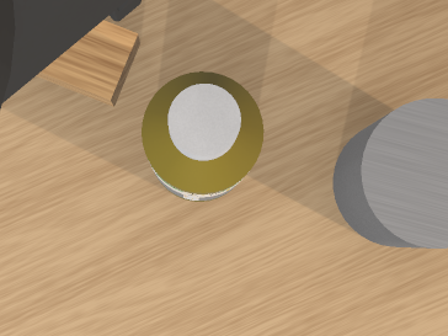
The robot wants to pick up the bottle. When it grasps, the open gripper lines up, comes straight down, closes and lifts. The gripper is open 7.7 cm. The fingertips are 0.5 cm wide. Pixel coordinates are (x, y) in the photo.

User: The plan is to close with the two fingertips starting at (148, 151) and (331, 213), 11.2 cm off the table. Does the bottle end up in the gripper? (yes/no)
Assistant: no
